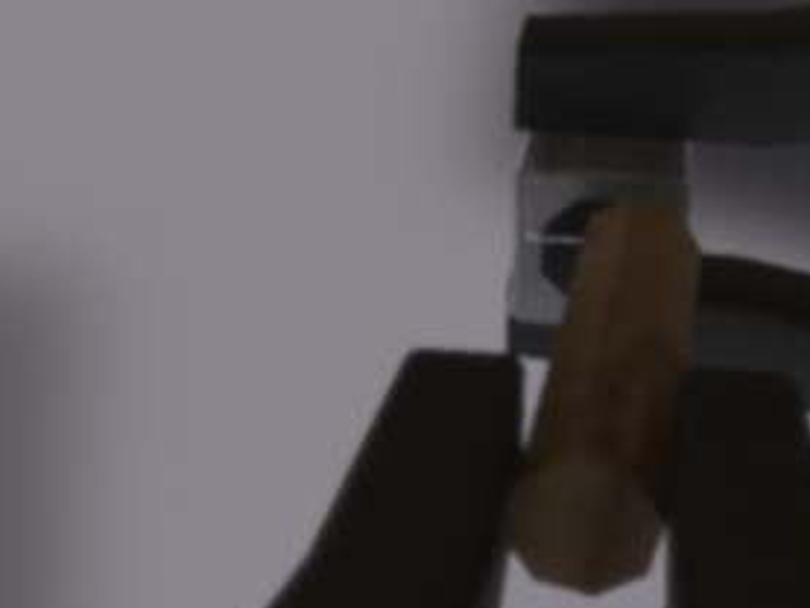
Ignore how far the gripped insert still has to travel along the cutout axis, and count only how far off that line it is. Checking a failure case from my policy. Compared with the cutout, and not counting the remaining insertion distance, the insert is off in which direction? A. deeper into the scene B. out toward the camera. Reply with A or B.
B
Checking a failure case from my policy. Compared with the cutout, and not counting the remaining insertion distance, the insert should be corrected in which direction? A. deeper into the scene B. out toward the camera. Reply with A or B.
A
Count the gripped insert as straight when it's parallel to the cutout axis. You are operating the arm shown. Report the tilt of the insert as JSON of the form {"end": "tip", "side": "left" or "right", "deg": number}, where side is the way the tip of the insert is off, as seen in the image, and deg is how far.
{"end": "tip", "side": "right", "deg": 4}
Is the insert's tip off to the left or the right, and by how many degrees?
The right, 4°
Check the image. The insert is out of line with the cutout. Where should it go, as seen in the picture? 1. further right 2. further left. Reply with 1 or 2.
2
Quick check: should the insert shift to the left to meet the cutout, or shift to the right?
It should shift to the left.
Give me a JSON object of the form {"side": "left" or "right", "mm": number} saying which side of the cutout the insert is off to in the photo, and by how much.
{"side": "right", "mm": 3.1}
